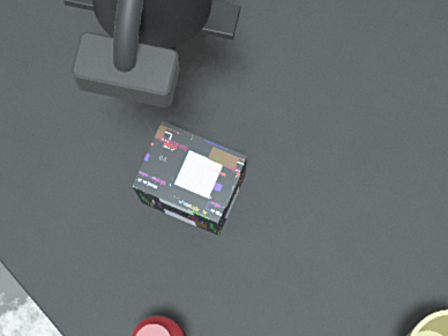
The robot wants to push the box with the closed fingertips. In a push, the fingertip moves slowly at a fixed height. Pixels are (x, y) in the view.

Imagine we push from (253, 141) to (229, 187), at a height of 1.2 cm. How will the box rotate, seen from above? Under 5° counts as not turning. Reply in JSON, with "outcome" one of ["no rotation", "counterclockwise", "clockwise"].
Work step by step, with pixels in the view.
In the view, it goes mostly down.
The center of mass is at (191, 180). Projected to the push's height, it's at (193, 186).
The push's line passes right of the center of mass.
Pushing down, right of the center of mass, turns it clockwise.
Answer: {"outcome": "clockwise"}
